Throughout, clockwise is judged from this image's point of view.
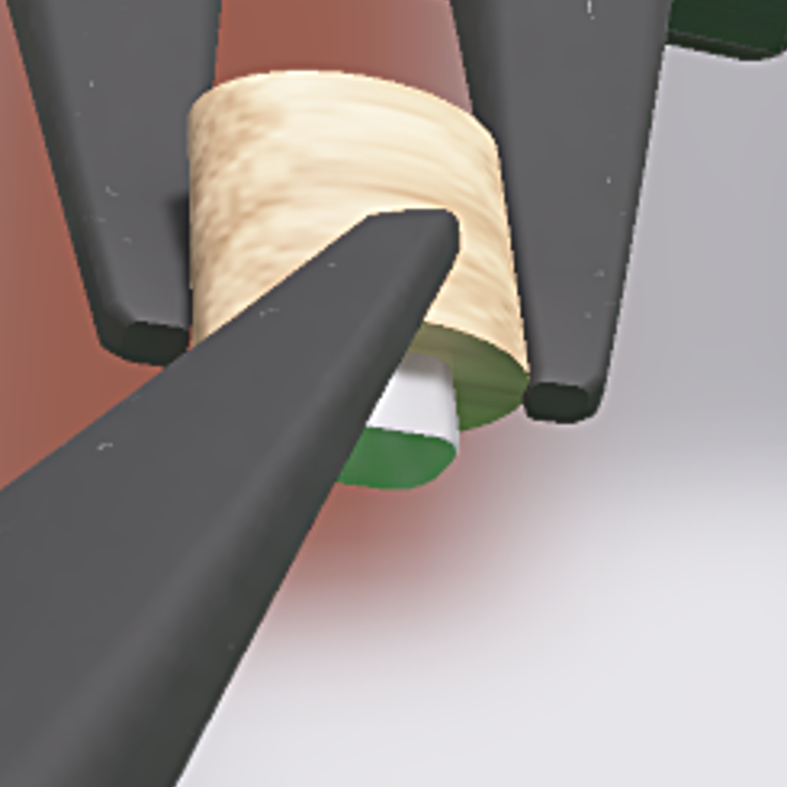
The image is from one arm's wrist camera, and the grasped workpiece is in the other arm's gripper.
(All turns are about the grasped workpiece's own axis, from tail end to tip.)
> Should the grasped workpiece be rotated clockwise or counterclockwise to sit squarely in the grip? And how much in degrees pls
13° counterclockwise
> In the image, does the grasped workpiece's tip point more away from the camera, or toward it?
Toward
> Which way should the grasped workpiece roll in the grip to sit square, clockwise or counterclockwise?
Counterclockwise
